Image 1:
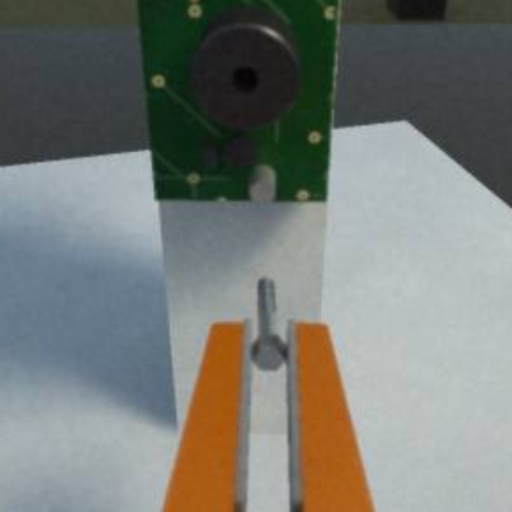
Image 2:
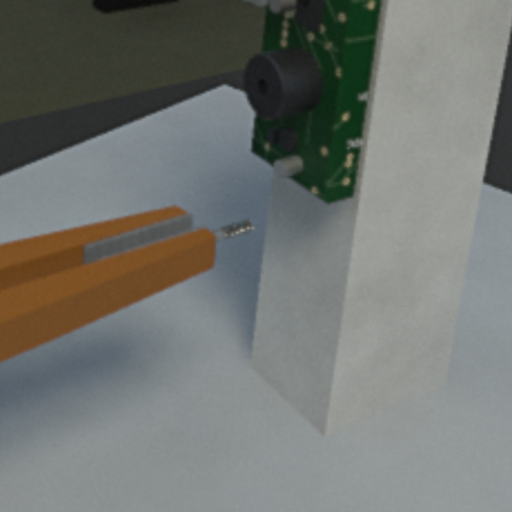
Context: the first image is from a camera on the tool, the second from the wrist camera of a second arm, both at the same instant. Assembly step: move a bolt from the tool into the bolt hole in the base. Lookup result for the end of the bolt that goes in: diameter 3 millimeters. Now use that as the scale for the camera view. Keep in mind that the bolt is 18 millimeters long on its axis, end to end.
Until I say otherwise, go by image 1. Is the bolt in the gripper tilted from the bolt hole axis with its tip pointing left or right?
left
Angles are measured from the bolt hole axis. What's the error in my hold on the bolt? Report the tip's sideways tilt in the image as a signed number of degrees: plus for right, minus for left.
-2°
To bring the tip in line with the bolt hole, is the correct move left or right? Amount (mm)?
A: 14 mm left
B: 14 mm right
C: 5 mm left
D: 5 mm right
C
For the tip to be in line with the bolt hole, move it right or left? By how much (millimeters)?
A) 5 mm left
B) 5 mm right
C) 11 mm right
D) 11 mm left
A
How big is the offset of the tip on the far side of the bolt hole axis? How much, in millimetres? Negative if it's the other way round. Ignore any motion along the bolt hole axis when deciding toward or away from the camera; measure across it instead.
35
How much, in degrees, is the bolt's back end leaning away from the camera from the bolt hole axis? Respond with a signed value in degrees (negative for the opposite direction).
0
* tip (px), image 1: (265, 283)
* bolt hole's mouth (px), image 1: (245, 79)
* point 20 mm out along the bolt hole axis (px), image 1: (239, 137)
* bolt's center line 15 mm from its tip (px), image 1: (268, 343)
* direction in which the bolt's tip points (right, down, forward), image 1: [-0.03, -0.51, 0.86]
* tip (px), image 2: (250, 225)
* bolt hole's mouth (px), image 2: (262, 86)
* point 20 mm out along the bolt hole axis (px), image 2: (193, 100)
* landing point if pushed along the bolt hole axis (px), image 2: (256, 223)
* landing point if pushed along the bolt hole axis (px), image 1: (266, 277)
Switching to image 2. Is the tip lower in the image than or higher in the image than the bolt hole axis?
lower
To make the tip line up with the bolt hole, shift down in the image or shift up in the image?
up
